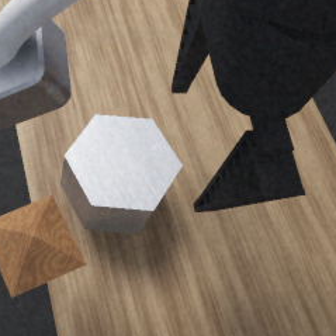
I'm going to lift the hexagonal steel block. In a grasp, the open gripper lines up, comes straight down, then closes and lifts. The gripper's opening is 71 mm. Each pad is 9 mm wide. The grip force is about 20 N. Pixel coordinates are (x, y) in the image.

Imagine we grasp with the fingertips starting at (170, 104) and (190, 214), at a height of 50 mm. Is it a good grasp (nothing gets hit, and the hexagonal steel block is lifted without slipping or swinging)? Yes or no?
No
